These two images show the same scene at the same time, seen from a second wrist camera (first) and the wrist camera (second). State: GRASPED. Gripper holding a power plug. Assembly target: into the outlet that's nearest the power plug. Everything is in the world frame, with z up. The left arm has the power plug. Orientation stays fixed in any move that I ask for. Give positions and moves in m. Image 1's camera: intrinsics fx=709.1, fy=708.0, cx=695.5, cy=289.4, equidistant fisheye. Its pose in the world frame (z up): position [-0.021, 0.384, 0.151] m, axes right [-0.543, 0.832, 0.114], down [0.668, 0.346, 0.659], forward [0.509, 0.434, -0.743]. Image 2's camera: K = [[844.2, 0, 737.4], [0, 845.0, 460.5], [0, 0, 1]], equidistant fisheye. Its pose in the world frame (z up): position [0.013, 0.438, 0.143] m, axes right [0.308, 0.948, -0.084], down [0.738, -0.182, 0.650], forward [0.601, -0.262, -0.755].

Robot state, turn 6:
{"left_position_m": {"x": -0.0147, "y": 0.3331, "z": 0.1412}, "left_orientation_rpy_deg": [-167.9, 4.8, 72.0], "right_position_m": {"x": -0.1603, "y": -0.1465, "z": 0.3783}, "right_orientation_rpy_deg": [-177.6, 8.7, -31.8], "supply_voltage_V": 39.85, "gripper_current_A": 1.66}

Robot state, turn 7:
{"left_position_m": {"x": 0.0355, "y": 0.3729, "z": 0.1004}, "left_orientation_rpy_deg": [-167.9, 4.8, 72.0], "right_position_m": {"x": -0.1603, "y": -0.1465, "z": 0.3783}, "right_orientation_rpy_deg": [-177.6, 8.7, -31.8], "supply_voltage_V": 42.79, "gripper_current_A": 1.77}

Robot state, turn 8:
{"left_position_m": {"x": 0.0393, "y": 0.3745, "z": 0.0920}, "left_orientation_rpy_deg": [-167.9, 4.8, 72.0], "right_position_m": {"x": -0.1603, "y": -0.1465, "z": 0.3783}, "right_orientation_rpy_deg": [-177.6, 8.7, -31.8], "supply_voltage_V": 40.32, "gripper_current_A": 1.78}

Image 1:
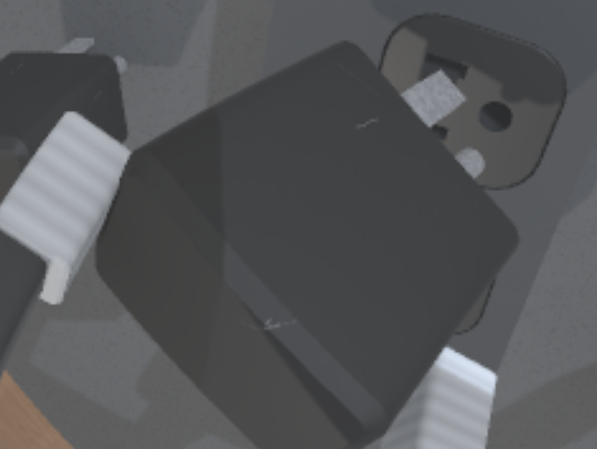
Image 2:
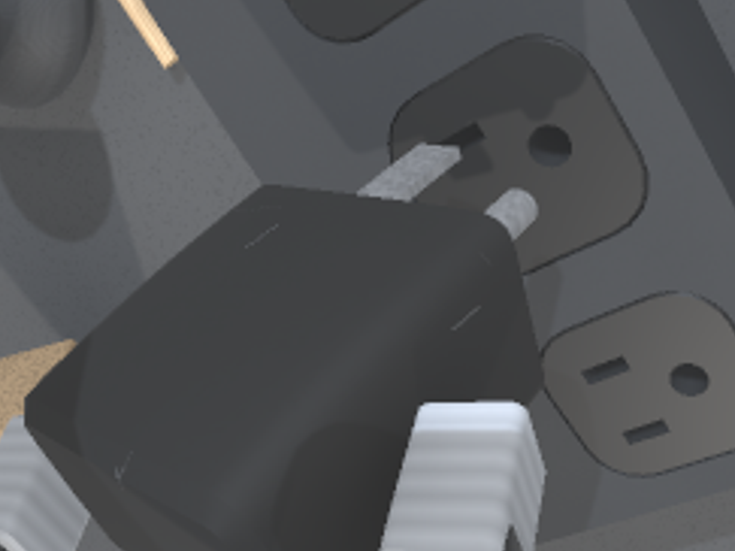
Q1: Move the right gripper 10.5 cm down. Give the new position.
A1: {"x": -0.1603, "y": -0.1465, "z": 0.2733}
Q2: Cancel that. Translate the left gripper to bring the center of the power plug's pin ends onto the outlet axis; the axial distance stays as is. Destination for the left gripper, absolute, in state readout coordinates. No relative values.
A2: {"x": 0.0390, "y": 0.3753, "z": 0.0920}
